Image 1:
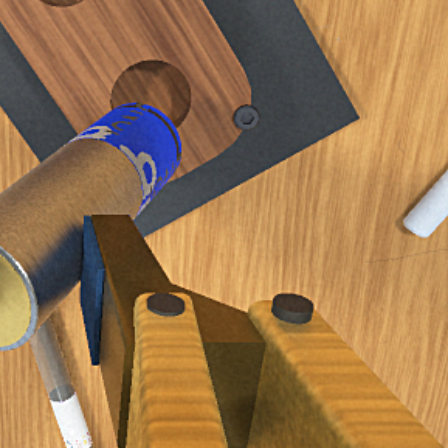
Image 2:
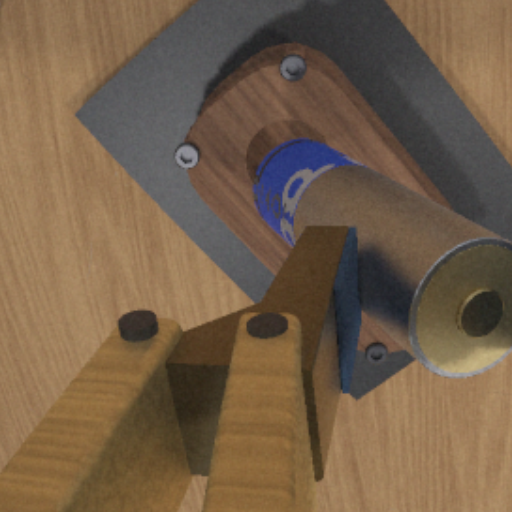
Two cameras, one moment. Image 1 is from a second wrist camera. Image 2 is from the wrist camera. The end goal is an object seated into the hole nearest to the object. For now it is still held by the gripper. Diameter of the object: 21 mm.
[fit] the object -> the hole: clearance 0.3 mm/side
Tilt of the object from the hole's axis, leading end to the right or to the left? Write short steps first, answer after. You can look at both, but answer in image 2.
Leading end at (299, 186)
50 mm back along its center line: (408, 263)
If it were straight, that would be at (297, 303)
The difference has a component of 110.5 px to the right
At about 6.39 px/mm, that's 110.5 / 6.39 = 17.3 mm
Its tail end leans asin(17.3 / 50) = 20° that way, so its leading end points to the left
Answer: Left
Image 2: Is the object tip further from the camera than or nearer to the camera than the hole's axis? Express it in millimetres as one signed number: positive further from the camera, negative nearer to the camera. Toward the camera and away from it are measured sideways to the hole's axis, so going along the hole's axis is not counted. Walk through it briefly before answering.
Image 2: leading end at (299, 186), hole at (288, 160)
Image 1: leading end at (138, 146), hole at (150, 100)
Let g be the gap along the axis, d the offset away from image 2's camera, and s the offset to the right in image 2
s ≈ 2.8 mm
In image 2 it looks 5.3 mm out along the axis: 0.33 g + 0.94 d - 0.02 s = 5.3
In image 1 it looks 10.1 mm out along the axis: 0.23 g - 0.92 d - 0.31 s = 10.1
Solving: g = 29.3 mm, d = -4.6 mm
Answer: -4.6
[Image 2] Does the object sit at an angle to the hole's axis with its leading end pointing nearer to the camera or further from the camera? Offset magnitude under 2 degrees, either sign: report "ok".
Further
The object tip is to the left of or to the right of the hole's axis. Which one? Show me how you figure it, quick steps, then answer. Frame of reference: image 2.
Leading end at (299, 186), hole at (288, 160)
Gap along the axis ≈ 29.3 mm
Pushed straight in, it lands at (300, 144)
Its miss has a component of 11.2 px to the right
Scale that way ≈ 3.98 px/mm
Offset = 11.2 / 3.98 = 2.8 mm
Answer: Right
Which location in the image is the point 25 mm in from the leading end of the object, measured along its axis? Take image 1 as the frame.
(94, 186)
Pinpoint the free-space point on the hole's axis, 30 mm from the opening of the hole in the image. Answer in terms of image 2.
(285, 206)
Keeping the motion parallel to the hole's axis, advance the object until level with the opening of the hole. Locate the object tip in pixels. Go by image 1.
(136, 114)
